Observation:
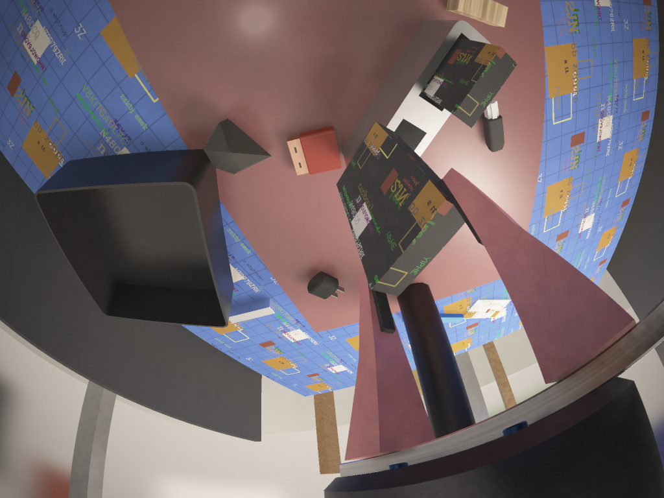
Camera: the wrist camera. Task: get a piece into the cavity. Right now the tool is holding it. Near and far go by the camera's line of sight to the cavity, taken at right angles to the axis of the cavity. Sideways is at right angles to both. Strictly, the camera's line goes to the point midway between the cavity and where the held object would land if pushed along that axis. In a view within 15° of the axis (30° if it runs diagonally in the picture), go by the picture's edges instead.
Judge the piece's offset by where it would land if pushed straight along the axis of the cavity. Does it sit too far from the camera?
No.
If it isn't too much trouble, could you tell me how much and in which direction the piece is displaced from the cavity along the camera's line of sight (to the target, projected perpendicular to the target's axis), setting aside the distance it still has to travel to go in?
17.7 mm toward the camera
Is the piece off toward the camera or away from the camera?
toward the camera
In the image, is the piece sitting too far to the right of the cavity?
No
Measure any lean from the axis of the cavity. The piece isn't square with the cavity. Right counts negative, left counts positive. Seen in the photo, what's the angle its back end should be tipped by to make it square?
4°
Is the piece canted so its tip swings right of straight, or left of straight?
Left
